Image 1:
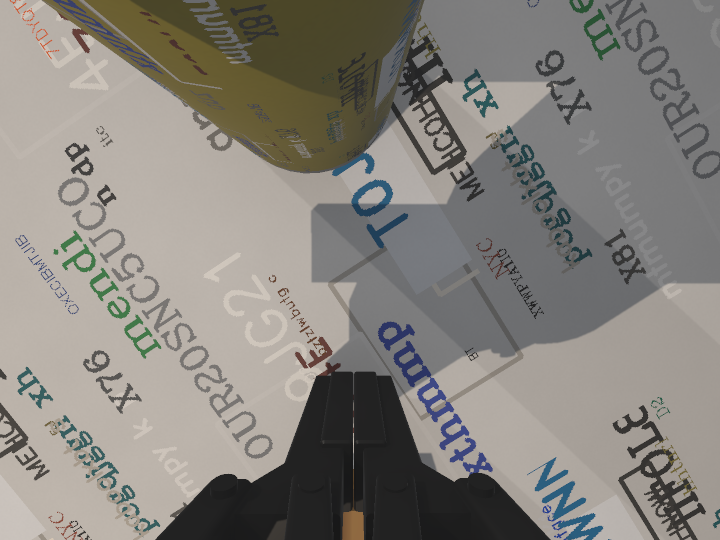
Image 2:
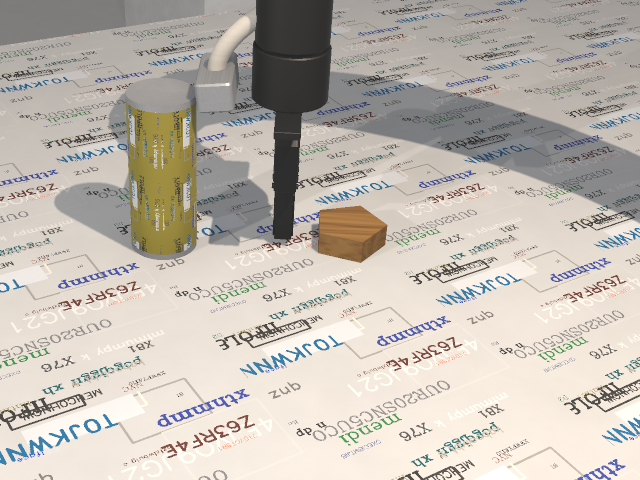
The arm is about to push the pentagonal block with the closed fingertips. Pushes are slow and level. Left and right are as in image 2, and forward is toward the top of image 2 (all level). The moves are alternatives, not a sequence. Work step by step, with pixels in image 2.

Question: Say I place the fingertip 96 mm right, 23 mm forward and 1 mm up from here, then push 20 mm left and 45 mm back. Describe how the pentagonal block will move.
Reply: Center of mass: (349, 232)
Path: (396, 223) to (374, 250)
Looking along the push, its line passes 28 mm left of the center of mass.
Pushing on the left turns it clockwise.
Answer: It slides, and turns clockwise by about 45° (seen from above).

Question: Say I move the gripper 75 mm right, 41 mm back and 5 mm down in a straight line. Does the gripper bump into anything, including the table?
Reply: Path of the gripper's tip: (282, 231) to (374, 268)
Height above the table: 8 mm to 3 mm
After 25 mm, a finger hits the pentagonal block at (319, 232).
Answer: Yes.

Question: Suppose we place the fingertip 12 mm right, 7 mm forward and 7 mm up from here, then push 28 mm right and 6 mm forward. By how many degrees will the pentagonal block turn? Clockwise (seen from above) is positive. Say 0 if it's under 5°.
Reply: Center of mass: (349, 232)
Path: (297, 221) to (330, 219)
Looking along the push, its line passes 16 mm left of the center of mass.
Pushing on the left turns it clockwise.
Answer: 13

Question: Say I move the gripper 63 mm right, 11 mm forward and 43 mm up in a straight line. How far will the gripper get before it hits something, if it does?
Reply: Path of the gripper's tip: (282, 231) to (362, 184)
Height above the table: 8 mm to 51 mm
Nothing is in the way.
Answer: All the way

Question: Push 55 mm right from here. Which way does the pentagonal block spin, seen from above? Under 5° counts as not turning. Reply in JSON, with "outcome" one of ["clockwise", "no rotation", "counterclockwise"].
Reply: Center of mass: (349, 232)
Path: (282, 231) to (349, 235)
The line of the push goes through the center of mass.
That leaves almost no lever to turn it.
Answer: {"outcome": "no rotation"}

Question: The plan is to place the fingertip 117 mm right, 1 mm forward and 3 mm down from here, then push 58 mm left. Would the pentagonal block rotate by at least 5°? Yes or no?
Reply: Center of mass: (349, 232)
Path: (421, 241) to (353, 237)
Looking along the push, its line passes 1 mm right of the center of mass.
That leaves almost no lever to turn it.
Answer: No

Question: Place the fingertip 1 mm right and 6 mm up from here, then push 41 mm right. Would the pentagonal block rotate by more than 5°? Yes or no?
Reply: Center of mass: (349, 232)
Path: (284, 225) to (333, 228)
The line of the push goes through the center of mass.
That leaves almost no lever to turn it.
Answer: No

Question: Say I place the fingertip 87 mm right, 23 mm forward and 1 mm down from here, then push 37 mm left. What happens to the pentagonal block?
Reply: Center of mass: (349, 232)
Path: (385, 223) to (342, 221)
Looking along the push, its line passes 24 mm right of the center of mass.
Pushing on the right turns it counterclockwise.
Answer: It slides, and turns counterclockwise by about 35° (seen from above).
